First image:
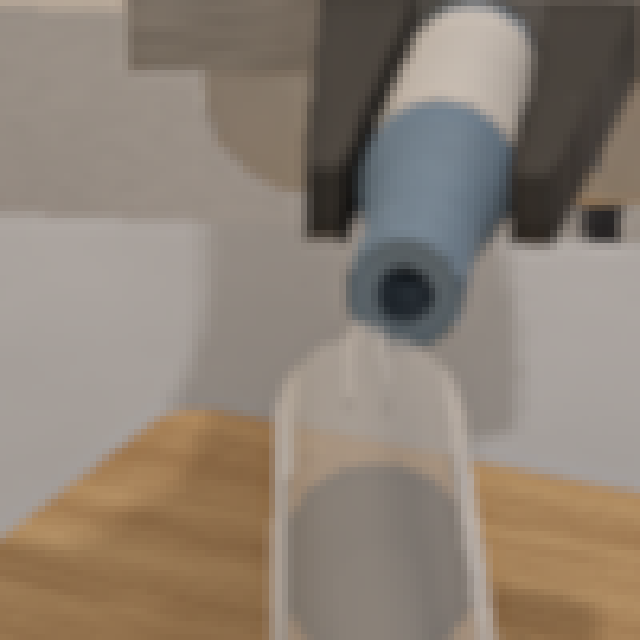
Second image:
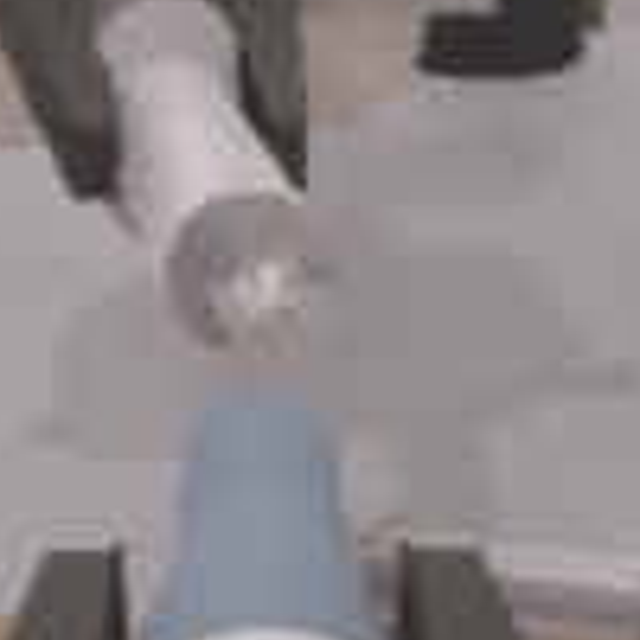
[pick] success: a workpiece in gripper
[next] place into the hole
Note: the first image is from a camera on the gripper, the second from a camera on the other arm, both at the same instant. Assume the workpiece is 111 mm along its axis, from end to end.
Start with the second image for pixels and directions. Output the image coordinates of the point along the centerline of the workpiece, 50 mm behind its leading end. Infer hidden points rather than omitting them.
[210, 199]
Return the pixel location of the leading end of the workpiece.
[276, 323]
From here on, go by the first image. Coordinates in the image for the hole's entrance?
[404, 294]
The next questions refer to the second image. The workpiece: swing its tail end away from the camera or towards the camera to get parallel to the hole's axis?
towards
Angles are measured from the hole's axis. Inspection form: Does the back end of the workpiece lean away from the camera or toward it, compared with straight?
The back end leans 4° away from the camera.
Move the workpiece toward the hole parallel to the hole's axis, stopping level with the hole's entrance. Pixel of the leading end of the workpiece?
[279, 423]
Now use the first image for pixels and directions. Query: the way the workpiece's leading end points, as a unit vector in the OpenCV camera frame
[-0.08, -0.43, 0.90]
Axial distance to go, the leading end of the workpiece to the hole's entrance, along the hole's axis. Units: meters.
0.0233 m
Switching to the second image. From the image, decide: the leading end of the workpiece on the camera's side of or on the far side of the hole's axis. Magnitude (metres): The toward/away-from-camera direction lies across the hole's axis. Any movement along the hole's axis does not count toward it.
camera's side, 0.0034 m
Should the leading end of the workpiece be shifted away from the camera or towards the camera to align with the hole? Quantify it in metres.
away, 0.0034 m
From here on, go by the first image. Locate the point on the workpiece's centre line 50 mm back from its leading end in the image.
[380, 607]
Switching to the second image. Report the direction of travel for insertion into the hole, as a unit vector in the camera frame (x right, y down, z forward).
[0.02, 0.35, -0.94]
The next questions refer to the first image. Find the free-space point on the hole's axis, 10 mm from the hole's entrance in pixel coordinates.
[394, 326]
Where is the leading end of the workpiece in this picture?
[364, 338]
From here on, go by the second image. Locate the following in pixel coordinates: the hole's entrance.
[260, 462]
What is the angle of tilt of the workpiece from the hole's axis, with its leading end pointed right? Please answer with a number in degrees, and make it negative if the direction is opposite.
8
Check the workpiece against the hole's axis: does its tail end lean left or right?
left
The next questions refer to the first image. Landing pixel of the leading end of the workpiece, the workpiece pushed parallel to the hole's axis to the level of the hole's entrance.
[389, 263]
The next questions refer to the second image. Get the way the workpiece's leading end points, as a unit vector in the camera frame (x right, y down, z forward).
[0.16, 0.28, -0.95]
